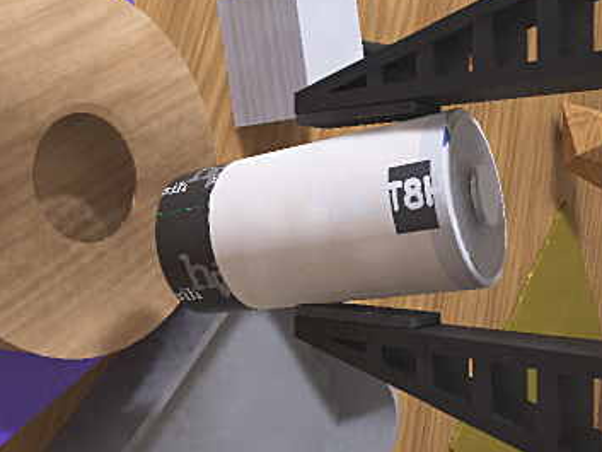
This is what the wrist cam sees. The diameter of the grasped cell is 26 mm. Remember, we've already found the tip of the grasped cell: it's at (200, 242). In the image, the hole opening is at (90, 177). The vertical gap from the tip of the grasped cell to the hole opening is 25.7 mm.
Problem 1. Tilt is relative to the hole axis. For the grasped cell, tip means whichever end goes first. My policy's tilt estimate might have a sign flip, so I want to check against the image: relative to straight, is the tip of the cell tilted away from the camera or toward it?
The tip is tilted toward the camera.

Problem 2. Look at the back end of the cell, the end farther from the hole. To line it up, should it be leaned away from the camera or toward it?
Toward it

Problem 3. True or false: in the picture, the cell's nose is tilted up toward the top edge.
False

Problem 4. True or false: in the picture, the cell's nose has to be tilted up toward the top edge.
True

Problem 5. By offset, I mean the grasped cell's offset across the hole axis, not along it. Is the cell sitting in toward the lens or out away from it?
out

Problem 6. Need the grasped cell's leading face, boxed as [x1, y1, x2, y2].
[153, 172, 240, 314]

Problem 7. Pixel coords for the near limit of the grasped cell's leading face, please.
(154, 247)

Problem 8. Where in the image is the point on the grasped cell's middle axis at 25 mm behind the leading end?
(322, 222)

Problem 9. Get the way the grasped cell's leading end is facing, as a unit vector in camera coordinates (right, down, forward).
[-0.79, 0.15, 0.60]

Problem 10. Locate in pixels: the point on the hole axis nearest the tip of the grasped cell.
(179, 167)

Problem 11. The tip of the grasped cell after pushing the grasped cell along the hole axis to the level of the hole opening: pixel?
(110, 244)
